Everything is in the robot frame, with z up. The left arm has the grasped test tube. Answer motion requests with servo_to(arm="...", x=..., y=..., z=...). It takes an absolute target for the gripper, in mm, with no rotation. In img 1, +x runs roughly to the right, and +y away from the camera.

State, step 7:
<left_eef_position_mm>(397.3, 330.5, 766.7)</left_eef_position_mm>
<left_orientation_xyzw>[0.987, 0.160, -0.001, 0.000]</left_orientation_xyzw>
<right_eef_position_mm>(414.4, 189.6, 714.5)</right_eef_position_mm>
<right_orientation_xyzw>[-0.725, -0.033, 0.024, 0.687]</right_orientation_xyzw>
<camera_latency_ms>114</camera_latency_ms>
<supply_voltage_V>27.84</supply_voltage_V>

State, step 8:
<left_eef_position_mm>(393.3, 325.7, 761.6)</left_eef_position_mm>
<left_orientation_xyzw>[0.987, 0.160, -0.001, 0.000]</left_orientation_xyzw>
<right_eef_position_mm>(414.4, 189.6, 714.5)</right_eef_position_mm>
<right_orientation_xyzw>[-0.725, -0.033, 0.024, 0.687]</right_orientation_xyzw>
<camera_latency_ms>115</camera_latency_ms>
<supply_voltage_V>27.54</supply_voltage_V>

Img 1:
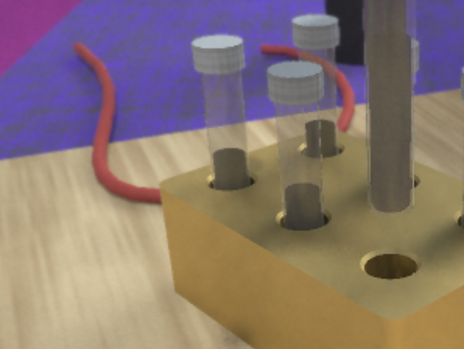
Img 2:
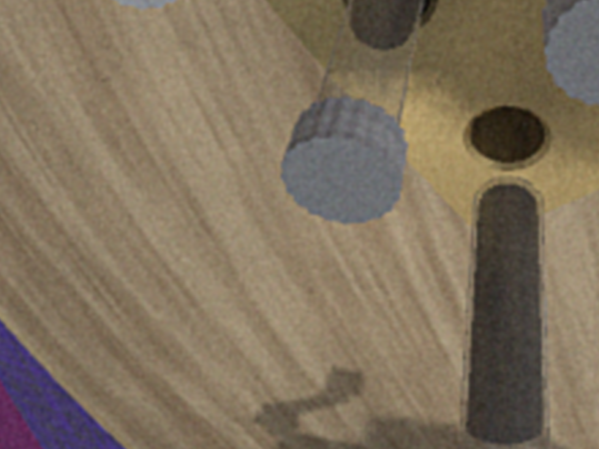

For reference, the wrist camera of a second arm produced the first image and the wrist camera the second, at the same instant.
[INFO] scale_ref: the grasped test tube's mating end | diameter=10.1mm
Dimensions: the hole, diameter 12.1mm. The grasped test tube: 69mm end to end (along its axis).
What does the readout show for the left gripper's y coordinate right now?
325.7
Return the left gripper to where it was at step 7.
servo_to(arm="left", x=397.3, y=330.5, z=766.7)
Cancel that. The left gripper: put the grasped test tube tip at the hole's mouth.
servo_to(arm="left", x=393.2, y=325.2, z=747.9)
